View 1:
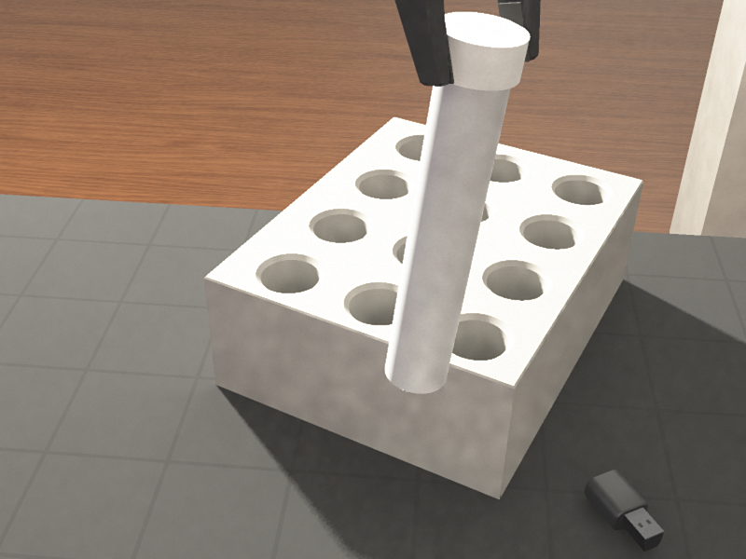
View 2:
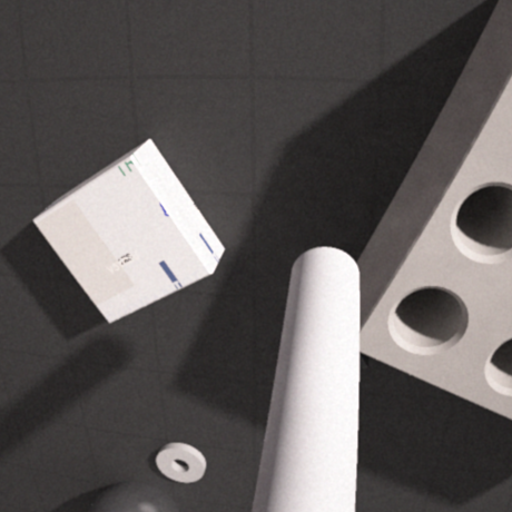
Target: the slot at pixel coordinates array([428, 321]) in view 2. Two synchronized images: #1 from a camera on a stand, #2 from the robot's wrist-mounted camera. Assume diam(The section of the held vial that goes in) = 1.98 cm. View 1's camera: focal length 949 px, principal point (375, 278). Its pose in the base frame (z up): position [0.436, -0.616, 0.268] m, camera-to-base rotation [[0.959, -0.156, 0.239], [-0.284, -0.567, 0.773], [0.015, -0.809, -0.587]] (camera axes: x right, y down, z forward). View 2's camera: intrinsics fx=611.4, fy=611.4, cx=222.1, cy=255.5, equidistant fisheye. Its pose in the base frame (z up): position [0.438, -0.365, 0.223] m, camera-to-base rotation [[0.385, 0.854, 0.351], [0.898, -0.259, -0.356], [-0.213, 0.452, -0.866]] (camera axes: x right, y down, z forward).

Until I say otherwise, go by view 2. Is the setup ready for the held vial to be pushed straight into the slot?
Not yet. Tilt the held vial's back end 6.3° toward the camera, pivoting on its leading end. Move the held vial 31.7 mm right and 23.9 mm away from the camera. Then guide it straight in.
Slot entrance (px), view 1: (476, 336)
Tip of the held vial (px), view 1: (415, 375)
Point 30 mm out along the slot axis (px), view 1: (483, 266)
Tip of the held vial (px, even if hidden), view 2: (325, 273)
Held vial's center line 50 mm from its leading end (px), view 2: (315, 398)
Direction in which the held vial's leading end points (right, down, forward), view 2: [0.18, -0.55, 0.82]
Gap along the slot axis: 10.1 mm
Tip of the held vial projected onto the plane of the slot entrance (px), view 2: (327, 258)
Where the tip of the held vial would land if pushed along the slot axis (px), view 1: (414, 398)
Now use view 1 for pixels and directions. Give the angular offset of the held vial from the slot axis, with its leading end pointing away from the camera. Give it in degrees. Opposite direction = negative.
-2.0
